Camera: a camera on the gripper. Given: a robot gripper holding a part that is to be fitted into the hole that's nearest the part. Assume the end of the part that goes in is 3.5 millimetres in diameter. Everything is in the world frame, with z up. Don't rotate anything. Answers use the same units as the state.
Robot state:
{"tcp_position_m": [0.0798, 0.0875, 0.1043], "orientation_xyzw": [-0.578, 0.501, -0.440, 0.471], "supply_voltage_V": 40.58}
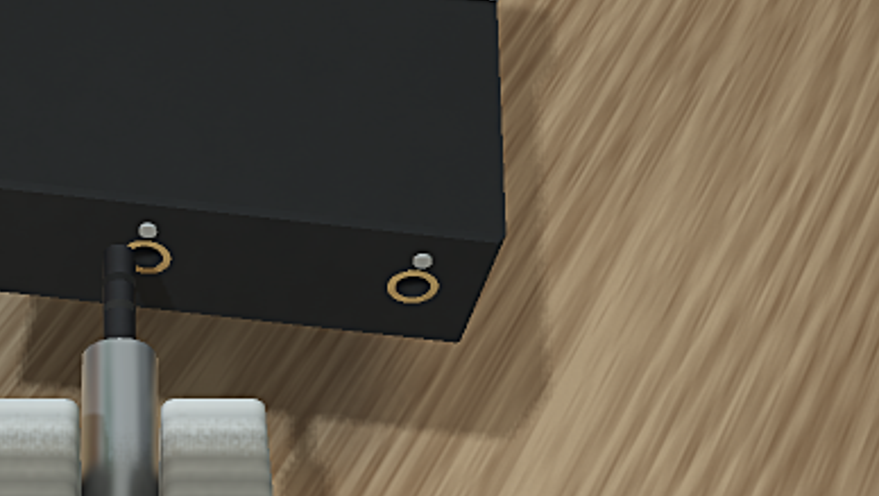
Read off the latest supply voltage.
40.58 V
